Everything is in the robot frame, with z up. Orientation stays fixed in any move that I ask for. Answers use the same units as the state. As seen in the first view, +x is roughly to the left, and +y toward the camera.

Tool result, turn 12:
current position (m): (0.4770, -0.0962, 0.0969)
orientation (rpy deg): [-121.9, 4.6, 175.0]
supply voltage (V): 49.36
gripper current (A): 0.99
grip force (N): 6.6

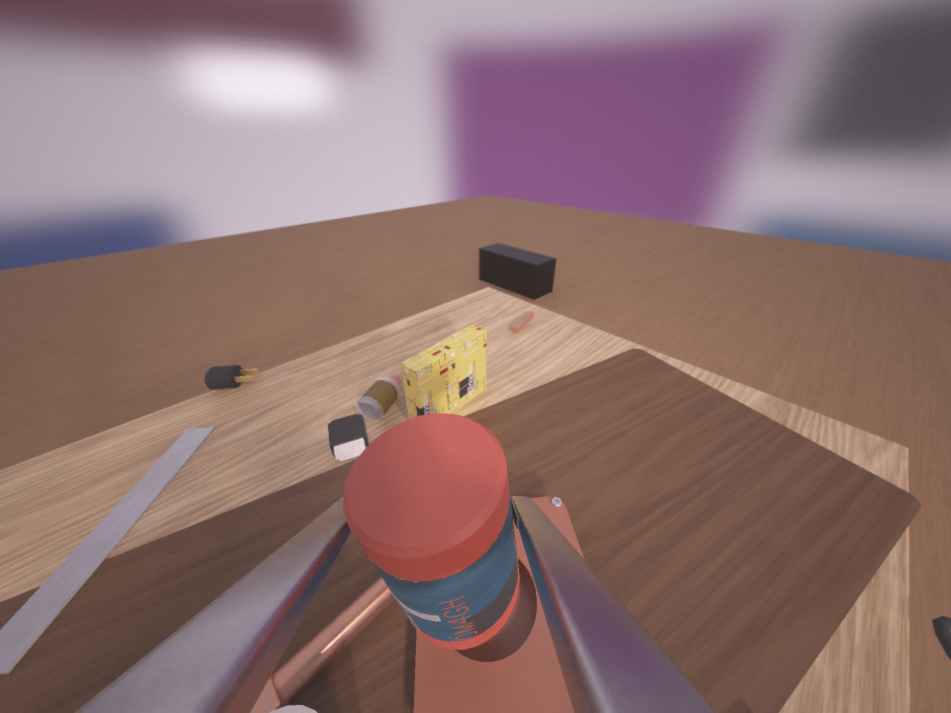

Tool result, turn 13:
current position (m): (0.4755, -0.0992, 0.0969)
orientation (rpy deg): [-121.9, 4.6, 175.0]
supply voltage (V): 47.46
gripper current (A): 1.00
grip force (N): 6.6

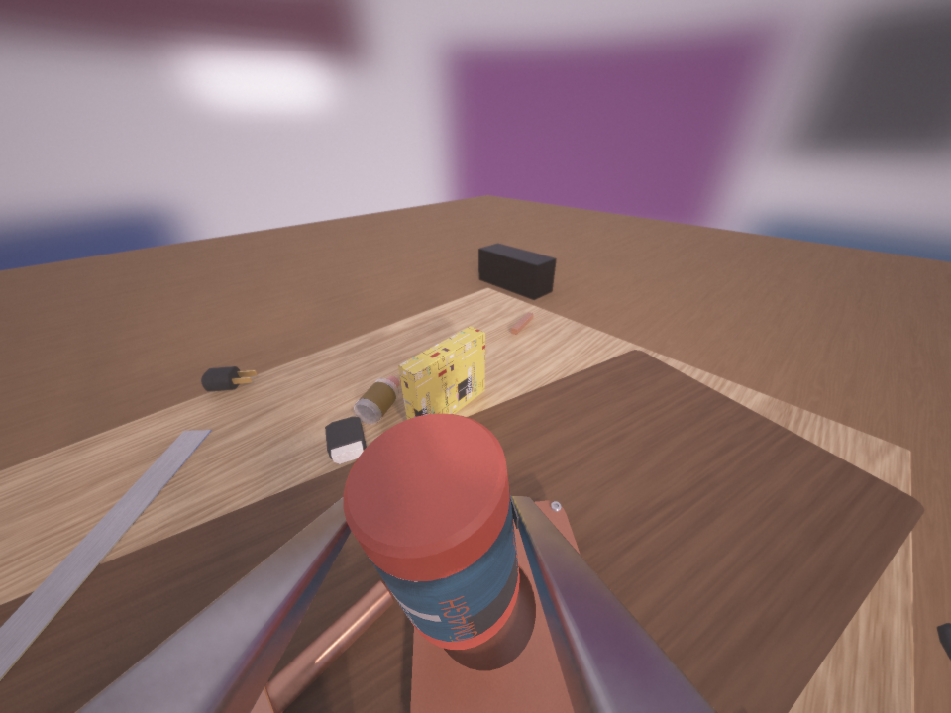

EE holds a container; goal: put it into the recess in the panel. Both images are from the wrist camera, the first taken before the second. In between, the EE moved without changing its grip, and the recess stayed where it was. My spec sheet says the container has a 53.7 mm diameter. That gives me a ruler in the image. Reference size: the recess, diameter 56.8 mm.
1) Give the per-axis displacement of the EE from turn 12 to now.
(-0.0015, -0.0030, 0.0000)
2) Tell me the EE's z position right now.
0.0969 m
